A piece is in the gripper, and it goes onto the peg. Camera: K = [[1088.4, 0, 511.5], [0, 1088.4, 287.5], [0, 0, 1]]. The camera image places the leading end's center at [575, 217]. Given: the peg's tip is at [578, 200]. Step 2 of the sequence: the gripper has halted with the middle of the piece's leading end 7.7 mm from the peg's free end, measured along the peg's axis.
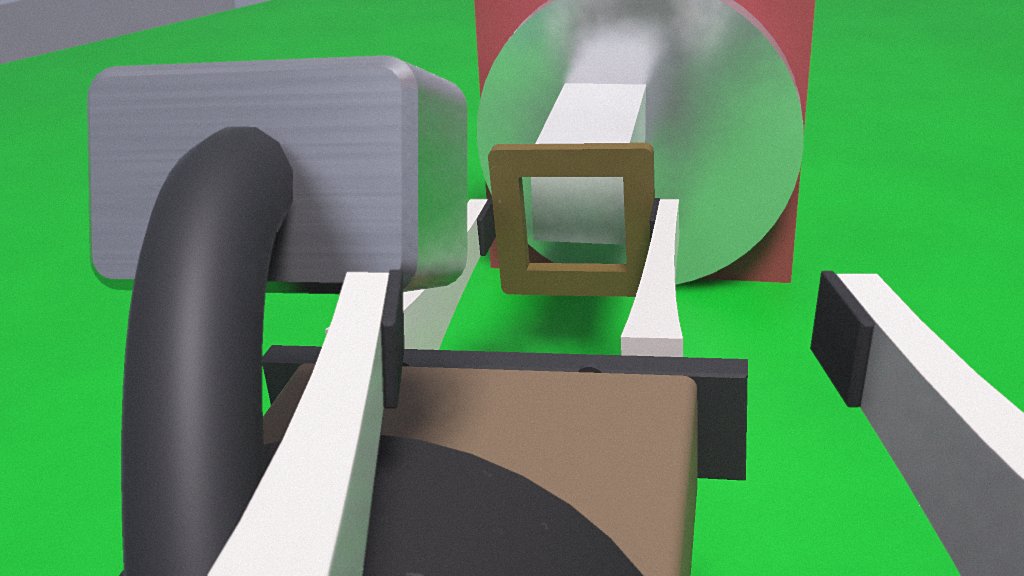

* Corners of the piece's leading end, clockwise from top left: [490, 143], [653, 142], [657, 289], [505, 286]
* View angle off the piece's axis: 26 degrees
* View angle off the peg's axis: 25 degrees
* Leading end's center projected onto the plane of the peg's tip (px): [579, 205]
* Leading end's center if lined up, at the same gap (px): [573, 212]
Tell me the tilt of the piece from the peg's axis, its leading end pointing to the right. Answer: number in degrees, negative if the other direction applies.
0
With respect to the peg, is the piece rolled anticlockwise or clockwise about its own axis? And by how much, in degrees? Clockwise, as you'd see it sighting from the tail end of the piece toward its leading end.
2 degrees anticlockwise
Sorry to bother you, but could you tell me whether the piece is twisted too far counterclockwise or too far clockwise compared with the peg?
Counterclockwise
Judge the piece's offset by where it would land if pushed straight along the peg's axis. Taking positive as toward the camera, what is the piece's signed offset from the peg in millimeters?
-1 mm
